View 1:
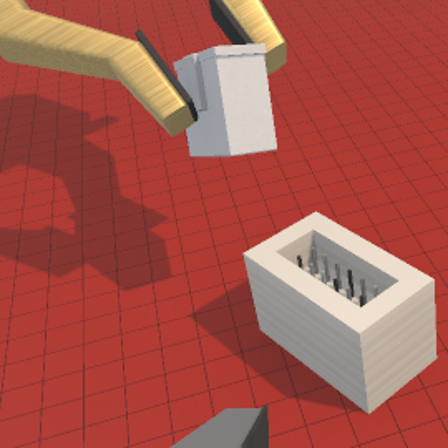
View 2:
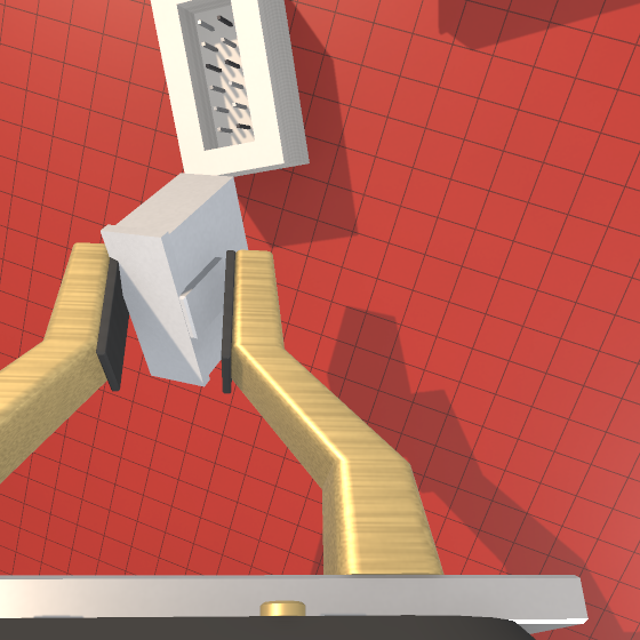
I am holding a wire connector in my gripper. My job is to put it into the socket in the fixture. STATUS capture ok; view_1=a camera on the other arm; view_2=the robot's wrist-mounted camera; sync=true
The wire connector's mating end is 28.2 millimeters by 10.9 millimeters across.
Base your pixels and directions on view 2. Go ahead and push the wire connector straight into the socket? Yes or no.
No. Swing the wire connector's back end 24.0° up in the image and 12.1° closer to the camera, pivoting on its leading end. Roll it 9.9° counterclockwise, as seen from its back end. Shift the wire connector 32.1 mm up in the image and 7.6 mm farther from the camera. Then push it straight in.
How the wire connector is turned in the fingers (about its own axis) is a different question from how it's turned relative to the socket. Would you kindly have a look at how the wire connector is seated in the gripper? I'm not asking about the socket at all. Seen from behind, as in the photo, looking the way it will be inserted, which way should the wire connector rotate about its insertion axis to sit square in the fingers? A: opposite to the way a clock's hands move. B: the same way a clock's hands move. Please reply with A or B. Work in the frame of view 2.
B
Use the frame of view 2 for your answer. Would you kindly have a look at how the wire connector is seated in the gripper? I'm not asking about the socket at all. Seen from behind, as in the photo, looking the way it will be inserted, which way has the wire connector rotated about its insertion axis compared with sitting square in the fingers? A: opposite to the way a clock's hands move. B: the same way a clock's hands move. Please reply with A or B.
A
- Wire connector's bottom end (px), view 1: (231, 153)
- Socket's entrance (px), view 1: (335, 265)
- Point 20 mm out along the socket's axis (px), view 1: (325, 190)
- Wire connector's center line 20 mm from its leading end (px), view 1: (218, 67)
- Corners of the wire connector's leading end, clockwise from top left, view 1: (190, 157), (232, 151), (277, 149), (230, 156)
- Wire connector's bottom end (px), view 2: (223, 244)
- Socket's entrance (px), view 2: (216, 73)
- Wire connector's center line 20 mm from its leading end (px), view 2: (165, 302)
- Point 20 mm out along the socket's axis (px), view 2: (176, 58)
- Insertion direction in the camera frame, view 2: [0.22, -0.25, 0.94]
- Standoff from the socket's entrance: 16.9 mm
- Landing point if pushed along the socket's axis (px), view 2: (250, 235)
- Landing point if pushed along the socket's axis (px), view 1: (244, 212)
